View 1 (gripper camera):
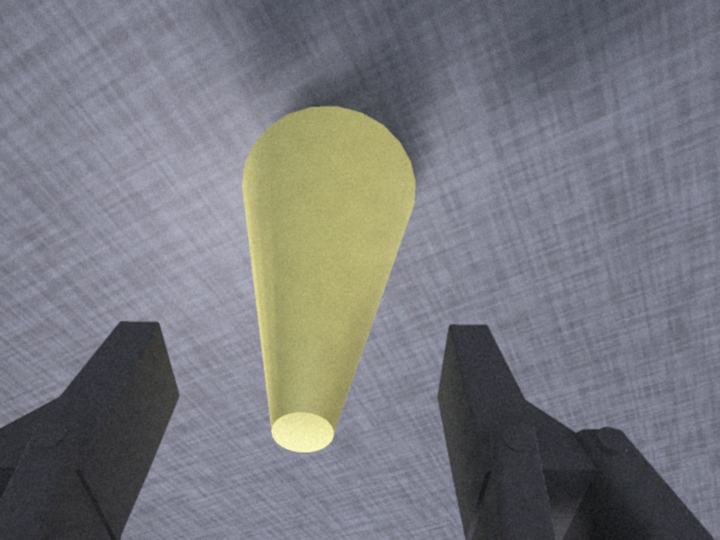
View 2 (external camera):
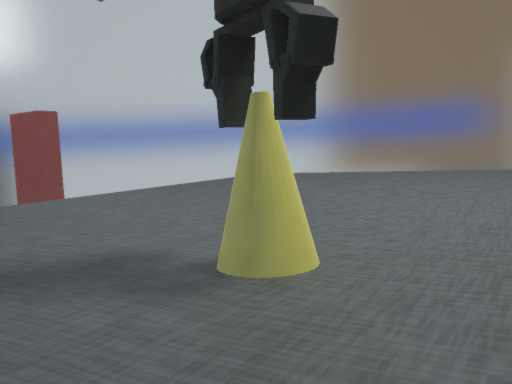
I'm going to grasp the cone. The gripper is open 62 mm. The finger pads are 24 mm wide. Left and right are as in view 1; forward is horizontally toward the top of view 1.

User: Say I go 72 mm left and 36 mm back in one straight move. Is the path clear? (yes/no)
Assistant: no
